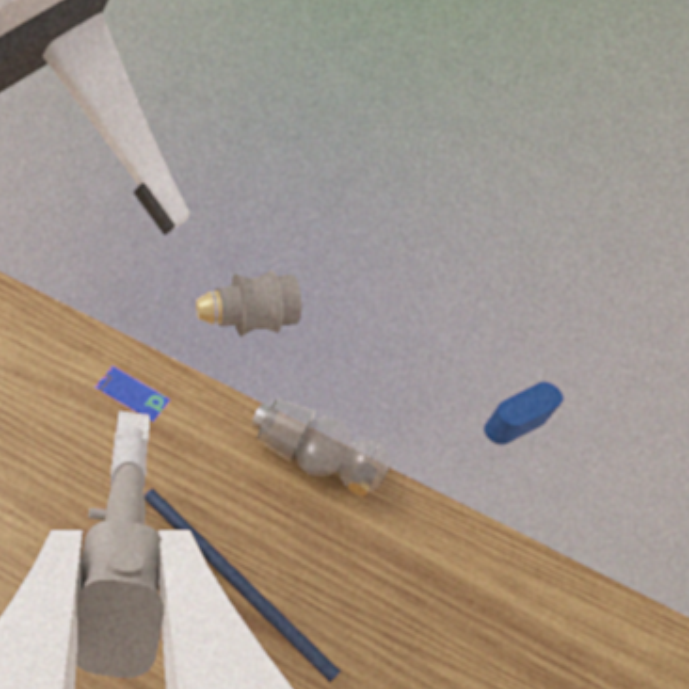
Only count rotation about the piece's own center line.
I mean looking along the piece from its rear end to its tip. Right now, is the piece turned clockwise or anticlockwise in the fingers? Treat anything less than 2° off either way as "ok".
Clockwise
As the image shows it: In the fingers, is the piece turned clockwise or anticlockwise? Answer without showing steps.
Clockwise
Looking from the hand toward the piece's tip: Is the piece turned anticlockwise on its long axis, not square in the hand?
No
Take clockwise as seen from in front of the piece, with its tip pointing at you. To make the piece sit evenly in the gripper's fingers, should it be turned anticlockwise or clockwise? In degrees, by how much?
Clockwise, 7.7°
